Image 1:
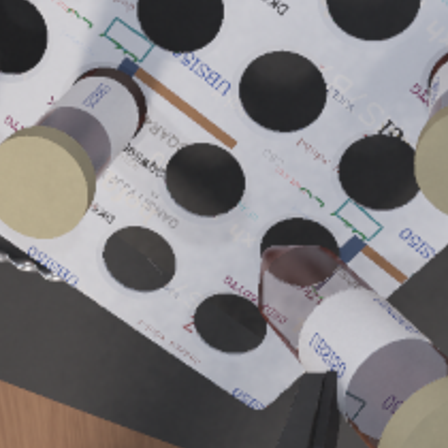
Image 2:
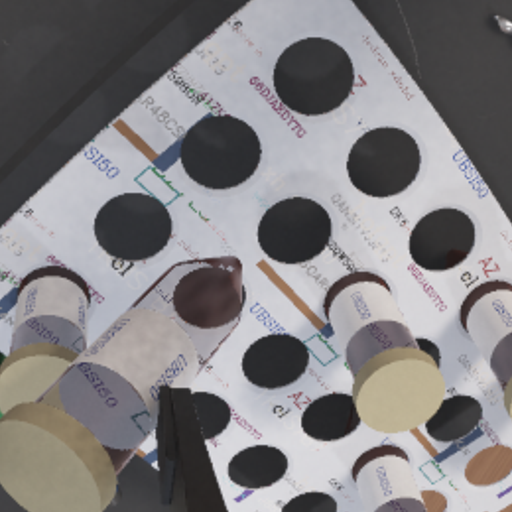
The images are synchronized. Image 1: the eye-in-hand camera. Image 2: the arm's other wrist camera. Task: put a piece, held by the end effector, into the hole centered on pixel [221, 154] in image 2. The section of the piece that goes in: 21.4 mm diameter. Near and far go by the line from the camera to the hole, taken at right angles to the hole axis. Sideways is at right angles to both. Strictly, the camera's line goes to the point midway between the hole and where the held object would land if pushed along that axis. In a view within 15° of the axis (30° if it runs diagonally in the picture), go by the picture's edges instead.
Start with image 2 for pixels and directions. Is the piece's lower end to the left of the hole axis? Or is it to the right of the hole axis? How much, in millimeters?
Left, 6 mm
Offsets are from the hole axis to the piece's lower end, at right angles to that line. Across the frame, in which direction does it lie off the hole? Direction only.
left
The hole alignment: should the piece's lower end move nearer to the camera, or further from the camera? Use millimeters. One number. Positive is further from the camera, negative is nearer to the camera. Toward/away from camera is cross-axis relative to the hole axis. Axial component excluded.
-17
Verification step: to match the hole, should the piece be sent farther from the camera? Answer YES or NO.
NO
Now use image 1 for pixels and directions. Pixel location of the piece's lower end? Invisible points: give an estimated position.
x=271, y=256
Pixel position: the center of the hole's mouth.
x=299, y=255
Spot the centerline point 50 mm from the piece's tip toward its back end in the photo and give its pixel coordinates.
x=363, y=354
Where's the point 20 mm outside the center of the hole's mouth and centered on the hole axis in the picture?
x=288, y=293
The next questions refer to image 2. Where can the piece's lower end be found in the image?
x=232, y=264
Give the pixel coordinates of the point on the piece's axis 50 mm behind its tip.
x=136, y=370
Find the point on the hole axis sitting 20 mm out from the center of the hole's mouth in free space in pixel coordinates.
x=231, y=182
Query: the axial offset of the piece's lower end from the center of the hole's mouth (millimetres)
32 mm
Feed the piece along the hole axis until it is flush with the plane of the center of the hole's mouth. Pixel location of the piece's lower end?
x=217, y=212
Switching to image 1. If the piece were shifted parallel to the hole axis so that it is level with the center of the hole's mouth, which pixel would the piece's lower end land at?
x=291, y=197
